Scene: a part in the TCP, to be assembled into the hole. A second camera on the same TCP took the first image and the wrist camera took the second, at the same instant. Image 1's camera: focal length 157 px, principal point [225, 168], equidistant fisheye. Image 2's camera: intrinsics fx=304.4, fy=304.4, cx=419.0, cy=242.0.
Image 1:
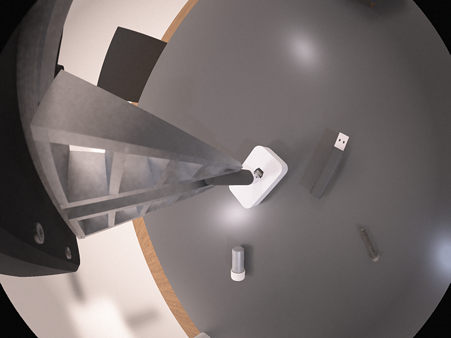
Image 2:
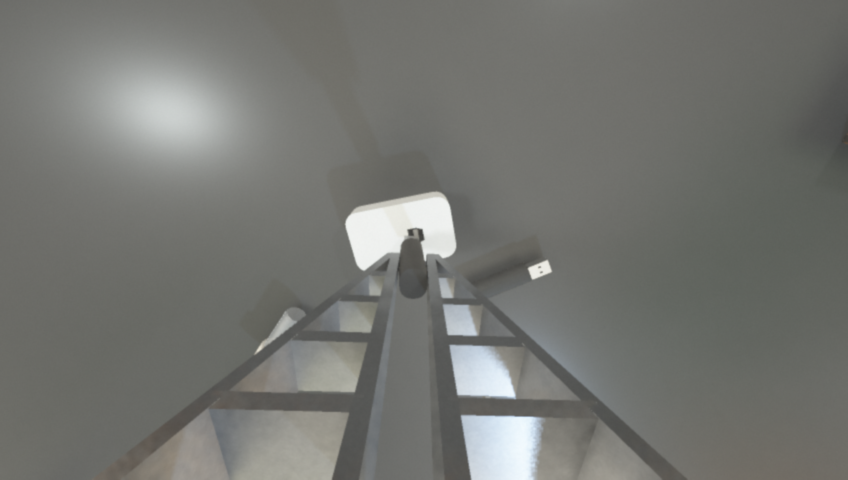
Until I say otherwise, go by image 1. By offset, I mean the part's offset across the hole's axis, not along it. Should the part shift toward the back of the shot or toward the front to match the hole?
Toward the front
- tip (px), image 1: [255, 177]
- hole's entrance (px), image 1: [258, 173]
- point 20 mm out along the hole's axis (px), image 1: [245, 174]
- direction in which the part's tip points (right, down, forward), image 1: [0.68, 0.07, 0.73]
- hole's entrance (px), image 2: [416, 235]
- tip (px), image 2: [410, 243]
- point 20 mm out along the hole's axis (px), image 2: [416, 249]
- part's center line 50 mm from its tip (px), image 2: [413, 280]
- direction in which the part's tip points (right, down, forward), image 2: [-0.04, -0.27, 0.96]
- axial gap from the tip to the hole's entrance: 3.7 mm
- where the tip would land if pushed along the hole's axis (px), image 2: [410, 240]
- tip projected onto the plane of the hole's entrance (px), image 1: [258, 177]

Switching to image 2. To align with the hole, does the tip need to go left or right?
right

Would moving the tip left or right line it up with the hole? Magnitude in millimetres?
right, 2.7 mm
